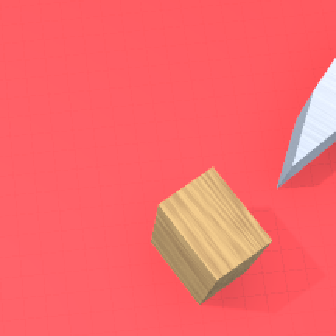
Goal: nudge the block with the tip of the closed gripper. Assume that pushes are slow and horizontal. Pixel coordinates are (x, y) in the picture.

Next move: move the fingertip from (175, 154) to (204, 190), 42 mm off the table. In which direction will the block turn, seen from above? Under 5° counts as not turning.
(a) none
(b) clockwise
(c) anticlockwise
b
